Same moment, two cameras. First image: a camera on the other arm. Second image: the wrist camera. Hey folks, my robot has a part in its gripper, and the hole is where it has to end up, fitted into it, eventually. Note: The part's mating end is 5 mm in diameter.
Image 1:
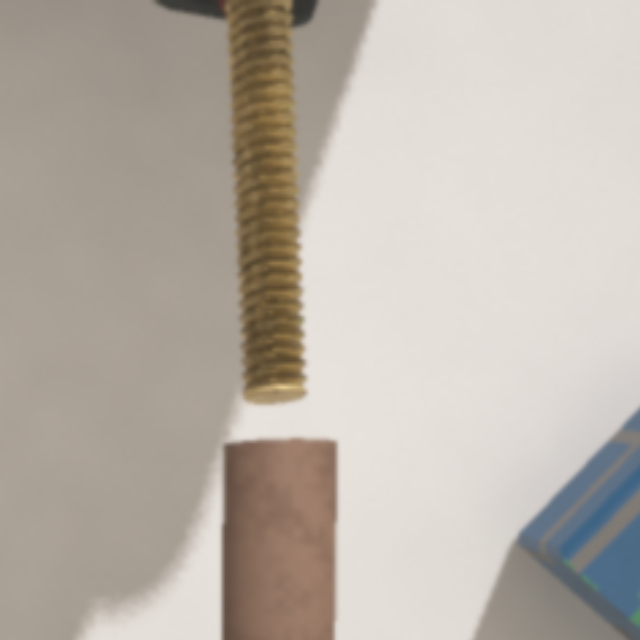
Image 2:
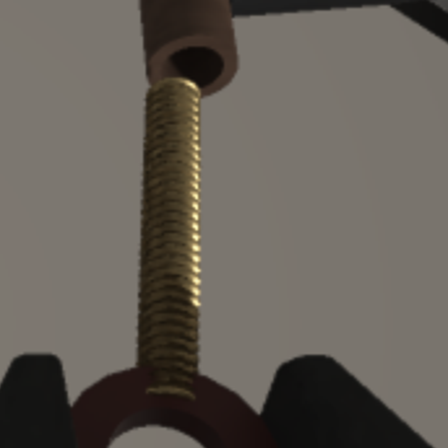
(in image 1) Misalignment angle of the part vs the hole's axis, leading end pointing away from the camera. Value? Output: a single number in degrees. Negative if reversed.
-4
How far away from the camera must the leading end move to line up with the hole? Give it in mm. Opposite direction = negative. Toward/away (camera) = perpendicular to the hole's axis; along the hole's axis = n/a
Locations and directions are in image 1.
-2
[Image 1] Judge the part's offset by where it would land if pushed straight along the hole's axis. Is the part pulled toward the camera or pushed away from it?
pushed
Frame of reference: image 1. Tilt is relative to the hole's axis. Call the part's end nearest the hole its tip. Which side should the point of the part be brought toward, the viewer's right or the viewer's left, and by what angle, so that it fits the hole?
The viewer's left, 3°
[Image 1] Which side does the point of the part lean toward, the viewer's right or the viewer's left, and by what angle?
The viewer's right, 3°
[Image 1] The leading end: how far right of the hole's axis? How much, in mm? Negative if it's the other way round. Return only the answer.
0
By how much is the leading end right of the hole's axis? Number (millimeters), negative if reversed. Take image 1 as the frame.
0
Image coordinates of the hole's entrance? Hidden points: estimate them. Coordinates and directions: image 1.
x=279, y=443
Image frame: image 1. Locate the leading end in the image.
x=275, y=398
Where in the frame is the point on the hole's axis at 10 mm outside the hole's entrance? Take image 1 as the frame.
x=281, y=308
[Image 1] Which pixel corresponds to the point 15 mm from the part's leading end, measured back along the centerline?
x=266, y=204
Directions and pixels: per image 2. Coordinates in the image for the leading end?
x=173, y=94
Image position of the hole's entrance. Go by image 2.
x=192, y=68
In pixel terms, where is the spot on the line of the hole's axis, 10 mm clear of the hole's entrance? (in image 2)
x=202, y=148
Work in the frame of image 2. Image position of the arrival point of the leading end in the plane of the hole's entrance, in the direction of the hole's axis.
x=169, y=66
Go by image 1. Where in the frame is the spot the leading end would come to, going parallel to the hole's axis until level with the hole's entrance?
x=274, y=446
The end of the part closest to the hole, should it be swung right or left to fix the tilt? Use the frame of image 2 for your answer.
It should be swung left.
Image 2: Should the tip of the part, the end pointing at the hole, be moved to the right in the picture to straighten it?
No
